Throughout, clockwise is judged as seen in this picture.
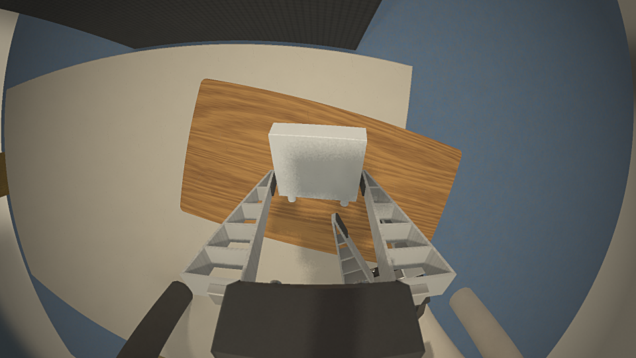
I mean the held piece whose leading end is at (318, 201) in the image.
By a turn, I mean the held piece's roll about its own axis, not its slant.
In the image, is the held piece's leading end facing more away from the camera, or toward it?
away

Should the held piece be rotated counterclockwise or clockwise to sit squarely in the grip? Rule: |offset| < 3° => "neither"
counterclockwise
